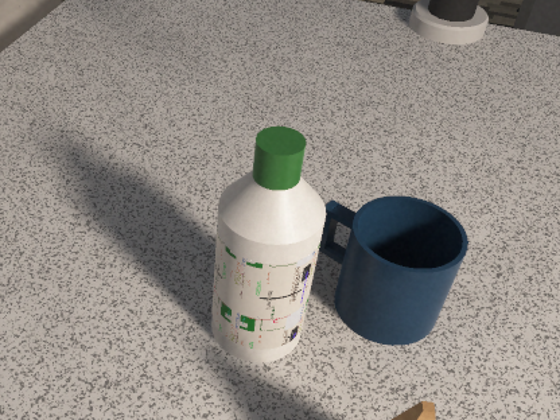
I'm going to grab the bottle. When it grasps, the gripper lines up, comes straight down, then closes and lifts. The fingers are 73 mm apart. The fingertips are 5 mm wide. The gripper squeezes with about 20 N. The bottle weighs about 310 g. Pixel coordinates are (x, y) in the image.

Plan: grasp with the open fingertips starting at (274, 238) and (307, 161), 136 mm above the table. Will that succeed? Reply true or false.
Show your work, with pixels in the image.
Way in: clear.
The fingers overlap it by 28 mm from their tips.
They meet a corner or a slope.
That's too steep for friction to hold.
Answer: false
